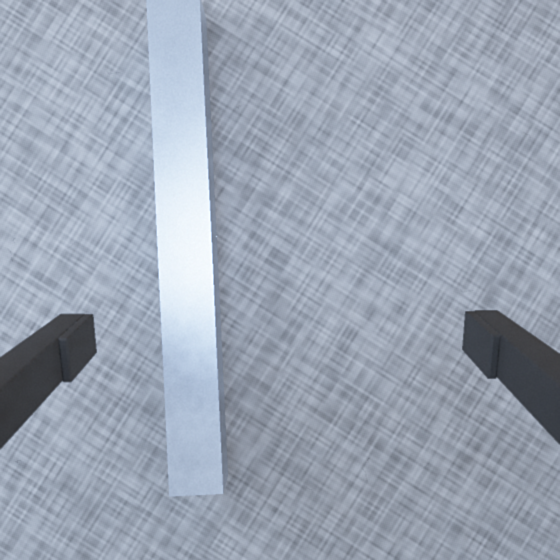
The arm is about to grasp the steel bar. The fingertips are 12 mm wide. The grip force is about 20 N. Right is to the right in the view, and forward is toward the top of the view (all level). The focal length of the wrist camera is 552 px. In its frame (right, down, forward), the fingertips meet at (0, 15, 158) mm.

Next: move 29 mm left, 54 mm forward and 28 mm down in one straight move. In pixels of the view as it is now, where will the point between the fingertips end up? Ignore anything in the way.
(194, 166)

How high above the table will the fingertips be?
55 mm

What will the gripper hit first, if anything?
Nothing

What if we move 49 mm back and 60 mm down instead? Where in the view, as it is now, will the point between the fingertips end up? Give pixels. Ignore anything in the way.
(279, 445)

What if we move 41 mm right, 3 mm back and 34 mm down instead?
(397, 333)

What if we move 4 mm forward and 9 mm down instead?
(279, 315)

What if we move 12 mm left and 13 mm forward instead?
(239, 286)
